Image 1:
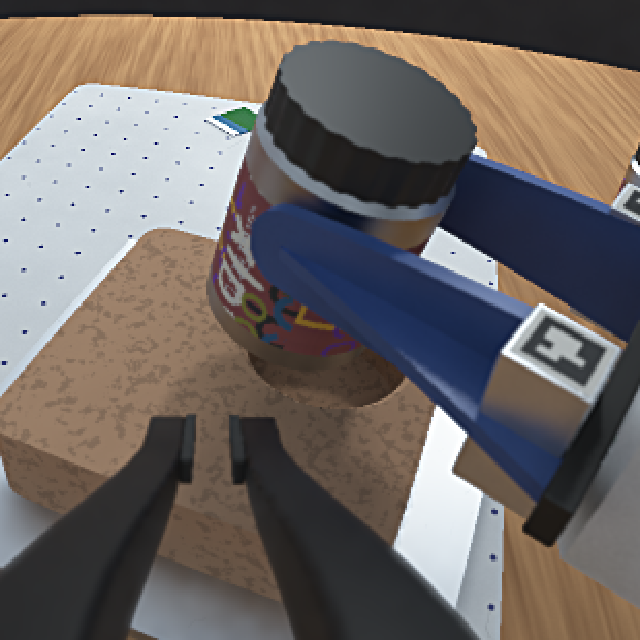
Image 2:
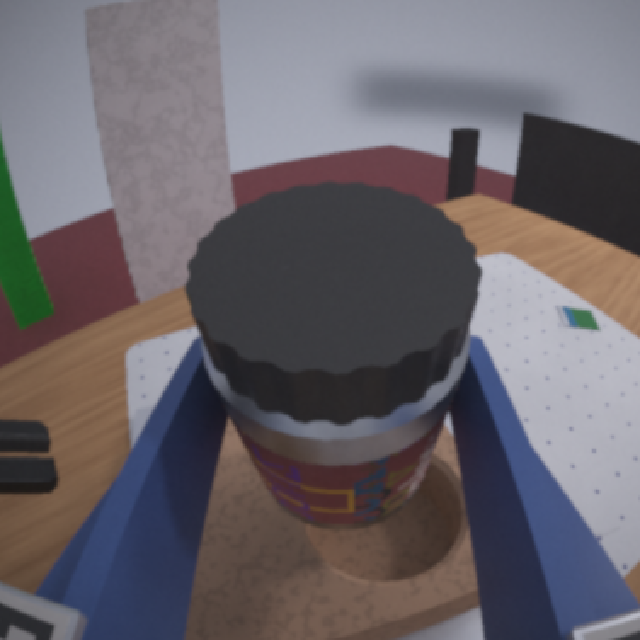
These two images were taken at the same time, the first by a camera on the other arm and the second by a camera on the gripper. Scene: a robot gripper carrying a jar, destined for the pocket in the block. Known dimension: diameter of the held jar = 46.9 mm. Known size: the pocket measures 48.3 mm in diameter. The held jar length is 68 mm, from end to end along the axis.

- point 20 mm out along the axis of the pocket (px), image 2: (387, 466)
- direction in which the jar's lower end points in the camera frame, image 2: [0.00, 0.63, 0.78]
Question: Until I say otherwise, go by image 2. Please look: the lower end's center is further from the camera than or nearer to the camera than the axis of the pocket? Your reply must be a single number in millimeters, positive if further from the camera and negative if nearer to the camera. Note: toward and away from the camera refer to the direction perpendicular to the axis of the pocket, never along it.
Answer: 7
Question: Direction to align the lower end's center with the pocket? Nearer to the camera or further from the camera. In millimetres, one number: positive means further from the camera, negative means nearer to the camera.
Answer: -7
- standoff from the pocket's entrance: 17 mm
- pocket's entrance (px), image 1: (329, 342)
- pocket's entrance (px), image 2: (383, 505)
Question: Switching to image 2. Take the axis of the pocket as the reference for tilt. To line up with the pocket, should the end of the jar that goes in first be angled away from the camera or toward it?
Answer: toward
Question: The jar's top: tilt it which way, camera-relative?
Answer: Away from the camera.
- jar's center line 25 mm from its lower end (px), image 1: (319, 238)
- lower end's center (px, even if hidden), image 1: (290, 304)
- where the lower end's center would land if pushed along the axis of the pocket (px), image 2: (343, 484)
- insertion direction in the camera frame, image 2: [0.00, 0.79, 0.61]
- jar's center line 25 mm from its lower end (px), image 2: (339, 404)
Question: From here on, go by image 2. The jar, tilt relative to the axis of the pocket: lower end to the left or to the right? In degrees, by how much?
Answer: left, 1 degree
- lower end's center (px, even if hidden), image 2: (342, 450)
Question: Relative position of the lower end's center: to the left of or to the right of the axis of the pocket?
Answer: left
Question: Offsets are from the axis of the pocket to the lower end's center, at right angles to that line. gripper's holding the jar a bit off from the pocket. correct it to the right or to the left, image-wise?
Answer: to the right
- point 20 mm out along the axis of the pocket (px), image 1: (339, 288)
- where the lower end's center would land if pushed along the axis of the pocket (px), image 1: (283, 350)
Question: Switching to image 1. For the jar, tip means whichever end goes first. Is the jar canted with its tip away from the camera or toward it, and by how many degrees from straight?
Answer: Tip away from the camera, 7°
